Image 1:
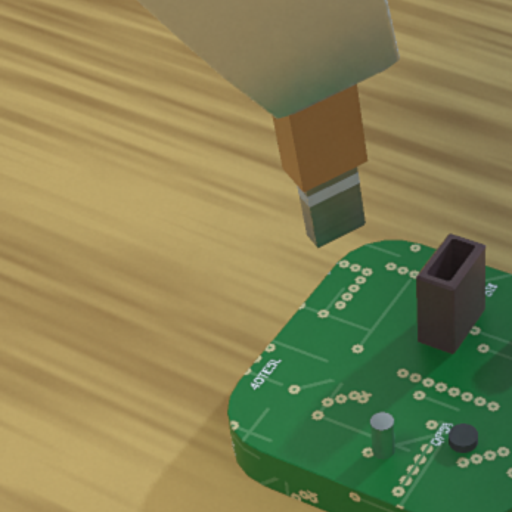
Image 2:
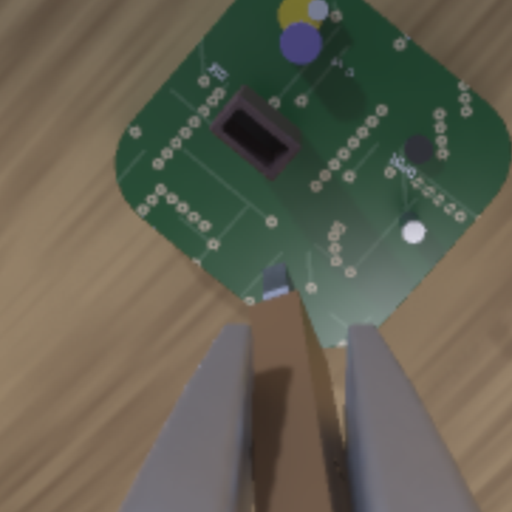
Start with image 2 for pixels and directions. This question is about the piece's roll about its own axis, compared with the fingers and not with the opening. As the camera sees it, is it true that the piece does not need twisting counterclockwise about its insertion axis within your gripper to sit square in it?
Yes
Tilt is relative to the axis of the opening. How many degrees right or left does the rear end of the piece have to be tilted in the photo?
4° left.
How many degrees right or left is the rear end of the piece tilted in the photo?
4° right.
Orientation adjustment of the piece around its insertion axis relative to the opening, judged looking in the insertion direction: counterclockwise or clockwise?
counterclockwise
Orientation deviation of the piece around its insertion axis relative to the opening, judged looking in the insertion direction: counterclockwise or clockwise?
clockwise
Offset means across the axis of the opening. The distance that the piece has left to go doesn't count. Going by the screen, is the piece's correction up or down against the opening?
The correction is up on the screen.
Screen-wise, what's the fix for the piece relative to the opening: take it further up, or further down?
Take it further up on the screen.
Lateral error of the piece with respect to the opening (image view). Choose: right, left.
Right
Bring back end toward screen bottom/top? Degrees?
Toward screen top, 4°
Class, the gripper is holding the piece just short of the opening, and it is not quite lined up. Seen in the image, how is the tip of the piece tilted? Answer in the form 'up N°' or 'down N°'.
up 4°
